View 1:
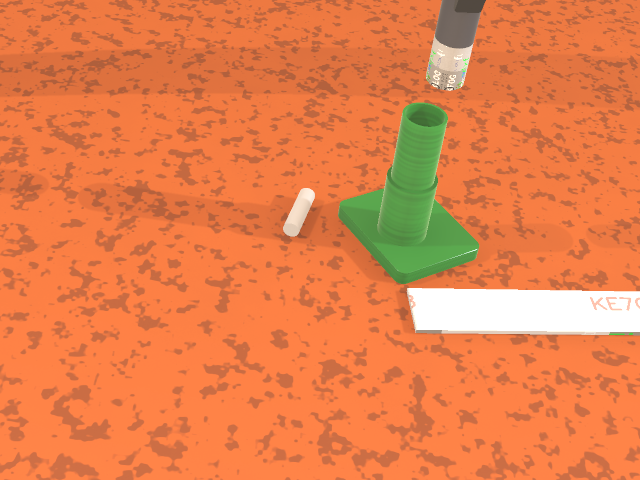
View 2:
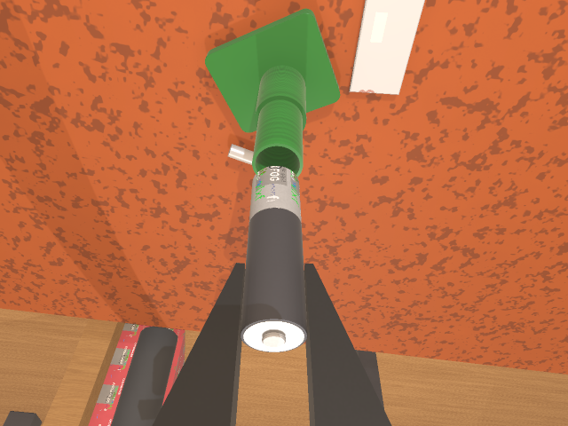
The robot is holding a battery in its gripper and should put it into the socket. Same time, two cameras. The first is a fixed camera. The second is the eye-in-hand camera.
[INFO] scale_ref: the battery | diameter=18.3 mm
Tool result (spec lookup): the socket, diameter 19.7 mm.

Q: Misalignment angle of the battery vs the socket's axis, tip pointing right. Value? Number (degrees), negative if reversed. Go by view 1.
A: -1
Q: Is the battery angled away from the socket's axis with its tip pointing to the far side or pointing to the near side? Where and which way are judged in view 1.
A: Far side
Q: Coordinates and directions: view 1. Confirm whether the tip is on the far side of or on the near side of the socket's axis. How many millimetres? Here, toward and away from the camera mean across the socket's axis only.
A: 1.8 mm to the far side
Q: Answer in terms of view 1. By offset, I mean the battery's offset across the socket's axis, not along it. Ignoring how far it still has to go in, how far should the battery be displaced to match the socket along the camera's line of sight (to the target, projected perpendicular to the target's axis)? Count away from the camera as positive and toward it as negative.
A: -1.8 mm
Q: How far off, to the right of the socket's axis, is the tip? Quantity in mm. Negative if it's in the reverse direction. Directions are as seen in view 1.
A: 5.7
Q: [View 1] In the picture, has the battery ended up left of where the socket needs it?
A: No
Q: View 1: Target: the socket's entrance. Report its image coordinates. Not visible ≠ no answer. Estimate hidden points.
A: (425, 115)
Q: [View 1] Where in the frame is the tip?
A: (444, 80)
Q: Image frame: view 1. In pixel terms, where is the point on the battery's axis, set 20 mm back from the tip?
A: (452, 43)
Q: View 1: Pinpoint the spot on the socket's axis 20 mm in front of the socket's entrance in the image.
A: (432, 80)
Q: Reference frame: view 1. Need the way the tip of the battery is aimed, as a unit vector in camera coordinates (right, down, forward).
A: [-0.11, 0.73, 0.67]
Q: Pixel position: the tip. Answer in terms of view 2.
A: (275, 183)
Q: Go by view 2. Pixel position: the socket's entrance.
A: (277, 164)
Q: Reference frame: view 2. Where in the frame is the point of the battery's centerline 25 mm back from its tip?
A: (275, 230)
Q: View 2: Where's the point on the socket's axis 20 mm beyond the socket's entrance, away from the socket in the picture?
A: (275, 194)
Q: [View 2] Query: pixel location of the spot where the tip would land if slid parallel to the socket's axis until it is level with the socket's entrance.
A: (277, 153)
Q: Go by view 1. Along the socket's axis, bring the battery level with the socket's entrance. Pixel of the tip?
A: (437, 115)
